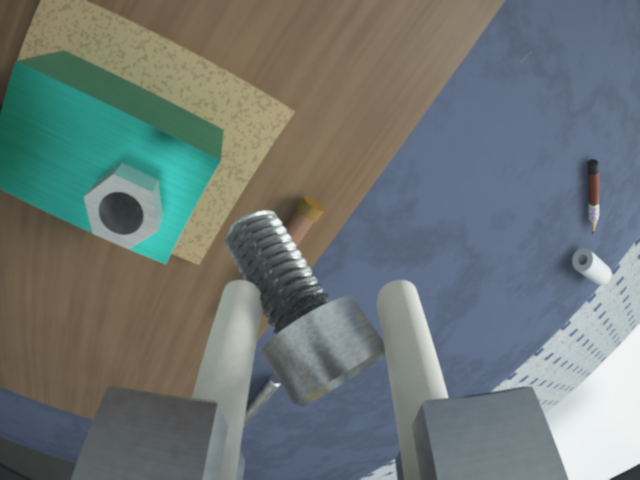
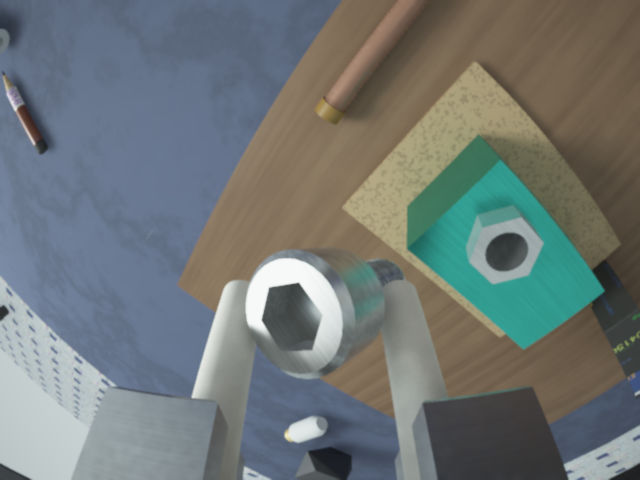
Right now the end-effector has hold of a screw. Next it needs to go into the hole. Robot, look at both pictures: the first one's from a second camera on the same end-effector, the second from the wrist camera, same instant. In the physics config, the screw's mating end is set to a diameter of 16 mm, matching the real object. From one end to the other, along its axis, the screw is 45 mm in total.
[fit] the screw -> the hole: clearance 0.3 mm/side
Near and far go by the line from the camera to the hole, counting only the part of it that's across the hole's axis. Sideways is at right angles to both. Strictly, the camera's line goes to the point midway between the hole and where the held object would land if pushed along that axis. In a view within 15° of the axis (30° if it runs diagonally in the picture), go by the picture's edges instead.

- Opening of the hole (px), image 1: [120, 214]
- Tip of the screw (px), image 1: [250, 228]
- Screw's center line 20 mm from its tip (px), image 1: [287, 291]
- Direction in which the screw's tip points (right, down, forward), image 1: [-0.52, -0.77, 0.37]
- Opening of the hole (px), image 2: [507, 252]
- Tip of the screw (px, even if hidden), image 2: [381, 284]
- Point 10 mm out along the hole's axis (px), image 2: [513, 268]
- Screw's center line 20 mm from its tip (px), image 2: [351, 296]
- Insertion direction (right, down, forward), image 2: [0.23, -0.50, 0.83]
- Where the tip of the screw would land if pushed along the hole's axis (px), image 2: [387, 243]
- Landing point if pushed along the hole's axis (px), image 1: [246, 189]
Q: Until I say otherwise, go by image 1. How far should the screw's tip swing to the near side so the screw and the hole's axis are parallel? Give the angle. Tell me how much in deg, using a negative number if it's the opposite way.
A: -16
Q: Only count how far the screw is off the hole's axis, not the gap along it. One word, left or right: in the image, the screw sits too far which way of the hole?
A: right
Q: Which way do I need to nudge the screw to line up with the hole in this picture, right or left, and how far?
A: Left, 39 mm
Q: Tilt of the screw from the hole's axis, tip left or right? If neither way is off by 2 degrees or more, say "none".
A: Left
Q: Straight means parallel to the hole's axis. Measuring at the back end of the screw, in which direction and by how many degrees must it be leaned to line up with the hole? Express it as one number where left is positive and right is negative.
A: +29°
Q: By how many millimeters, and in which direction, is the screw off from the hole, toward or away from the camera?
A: 20 mm toward the camera
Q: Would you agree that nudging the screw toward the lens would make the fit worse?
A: Yes
